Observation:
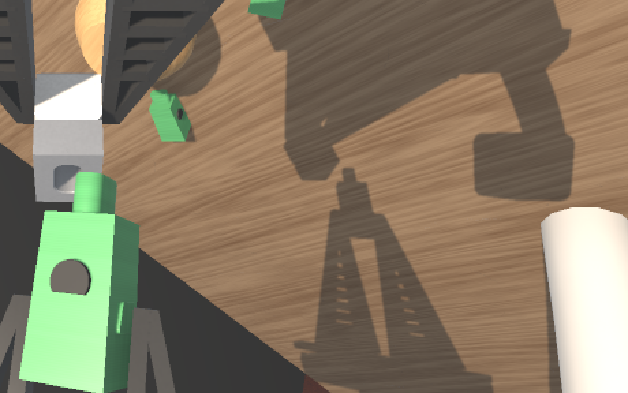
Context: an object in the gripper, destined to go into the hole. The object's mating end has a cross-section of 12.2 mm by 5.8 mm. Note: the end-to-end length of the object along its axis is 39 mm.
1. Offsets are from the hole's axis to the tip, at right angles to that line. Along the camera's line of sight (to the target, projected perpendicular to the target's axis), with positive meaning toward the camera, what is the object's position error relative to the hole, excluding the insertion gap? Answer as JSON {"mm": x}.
{"mm": 15.8}
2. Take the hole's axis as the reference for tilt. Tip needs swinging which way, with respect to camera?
Away from the camera.
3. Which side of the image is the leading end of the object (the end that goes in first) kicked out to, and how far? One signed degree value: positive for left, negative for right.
-6°
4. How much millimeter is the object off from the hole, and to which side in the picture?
6.3 mm to the right
